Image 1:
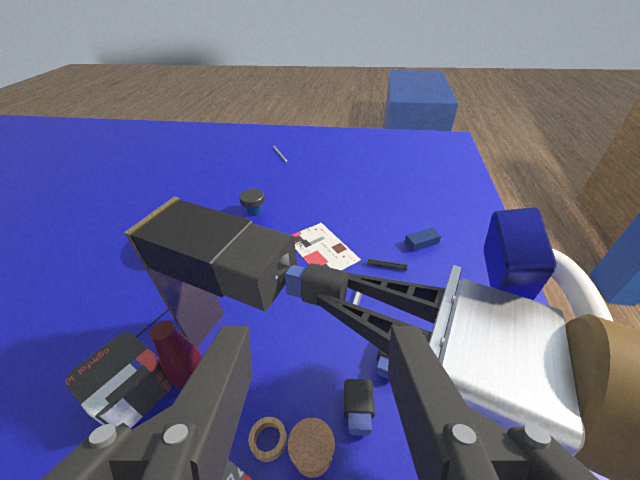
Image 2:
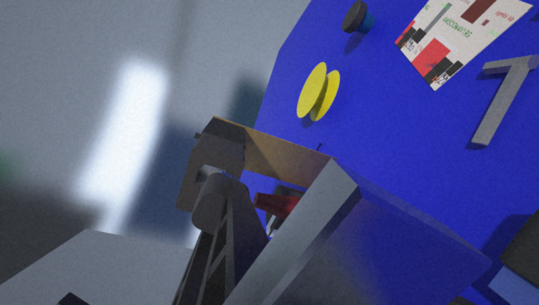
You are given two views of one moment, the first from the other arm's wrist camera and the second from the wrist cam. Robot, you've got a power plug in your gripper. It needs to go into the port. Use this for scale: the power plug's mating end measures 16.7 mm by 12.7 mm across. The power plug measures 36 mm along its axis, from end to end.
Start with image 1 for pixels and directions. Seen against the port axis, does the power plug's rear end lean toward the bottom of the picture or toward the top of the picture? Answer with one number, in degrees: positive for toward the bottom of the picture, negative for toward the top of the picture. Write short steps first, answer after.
Tip at [289, 277]
30 mm back along its center line: [334, 289]
If it were straight, that would be at [333, 292]
The difference has a component of 3.7 px toward the top of the picture
At about 1.66 px/mm, that's 3.7 / 1.66 = 2.2 mm
Its rear end leans asin(2.2 / 30) = 4° that way, so its tip points toward the bottom of the picture
Answer: -4
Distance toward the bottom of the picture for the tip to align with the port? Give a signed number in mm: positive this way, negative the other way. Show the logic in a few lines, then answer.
Tip at [289, 277], port at [283, 266]
Gap along the axis ≈ 3.5 mm
Pushed straight in, it lands at [285, 276]
Its miss has a component of 8.6 px toward the bottom of the picture
Scale that way ≈ 1.6 px/mm
Offset = 8.6 / 1.6 = 5.4 mm
Answer: -5.4
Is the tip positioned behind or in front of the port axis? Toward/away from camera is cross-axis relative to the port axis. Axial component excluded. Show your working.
Image 1: tip at [289, 277], port at [283, 266]
Image 2: tip at [225, 184], port at [211, 177]
Let g be the gap along the axis, d the offset away from image 1's camera, and s the offset downward in image 1
s ≈ 5.4 mm
In image 1 it looks 5.9 mm out along the axis: 0.91 g + 0.41 d - 0.01 s = 5.9
In image 2 it looks 8.7 mm across the axis (right is positive): 0.81 d + 0.58 s = 8.7
Solving: g = 3.4 mm, d = 6.9 mm
Answer: Behind
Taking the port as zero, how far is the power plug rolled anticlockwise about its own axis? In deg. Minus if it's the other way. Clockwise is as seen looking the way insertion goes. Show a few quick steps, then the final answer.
Across its tip, its midline runs from [289, 267] to [290, 288]
Matched to the port, that would run from [288, 268] to [291, 286]
So it's rolled about 10° clockwise
Answer: -10
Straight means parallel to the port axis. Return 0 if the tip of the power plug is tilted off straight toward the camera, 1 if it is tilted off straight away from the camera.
0
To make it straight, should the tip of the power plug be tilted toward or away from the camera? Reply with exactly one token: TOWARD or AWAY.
AWAY
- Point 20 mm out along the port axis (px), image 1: [312, 276]
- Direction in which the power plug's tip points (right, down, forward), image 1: [-0.94, -0.20, 0.28]
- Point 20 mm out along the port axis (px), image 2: [206, 194]
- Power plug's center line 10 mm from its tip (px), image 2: [225, 191]
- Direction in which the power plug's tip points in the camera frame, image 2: [-0.16, -0.23, 0.96]
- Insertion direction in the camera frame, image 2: [-0.13, -0.32, 0.94]
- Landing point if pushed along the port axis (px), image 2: [226, 181]
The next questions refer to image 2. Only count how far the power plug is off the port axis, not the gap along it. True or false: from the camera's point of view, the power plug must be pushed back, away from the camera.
False
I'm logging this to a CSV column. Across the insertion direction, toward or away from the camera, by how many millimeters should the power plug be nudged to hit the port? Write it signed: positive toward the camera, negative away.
1.1
